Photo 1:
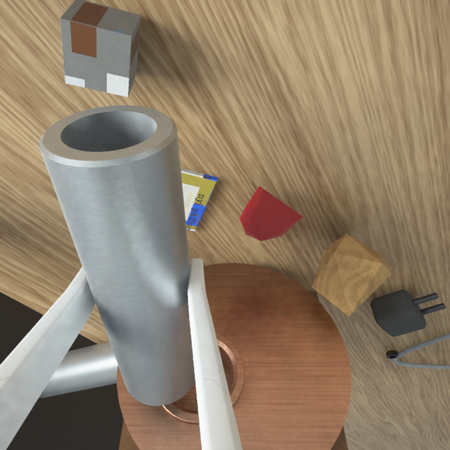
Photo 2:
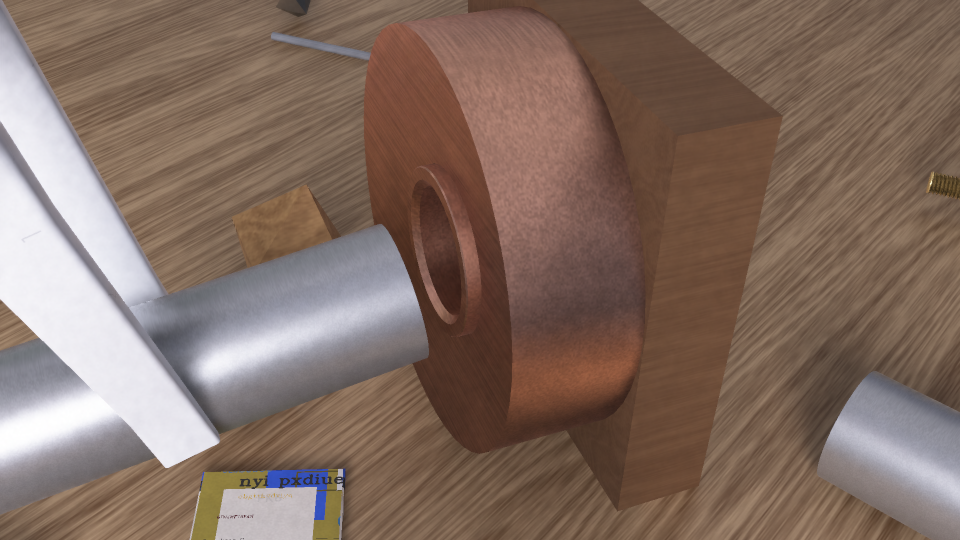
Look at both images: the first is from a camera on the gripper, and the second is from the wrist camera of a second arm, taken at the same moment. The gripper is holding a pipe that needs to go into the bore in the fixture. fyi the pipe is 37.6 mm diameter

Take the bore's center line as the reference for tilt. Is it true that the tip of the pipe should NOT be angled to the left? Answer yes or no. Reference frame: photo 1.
yes

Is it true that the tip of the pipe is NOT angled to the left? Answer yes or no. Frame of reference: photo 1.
no

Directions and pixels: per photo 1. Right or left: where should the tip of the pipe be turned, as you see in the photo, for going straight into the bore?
right

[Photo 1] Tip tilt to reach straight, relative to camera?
8.2° away from the camera.

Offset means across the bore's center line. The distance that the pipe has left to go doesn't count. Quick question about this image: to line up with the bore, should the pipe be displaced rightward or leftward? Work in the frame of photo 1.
It should be displaced rightward.
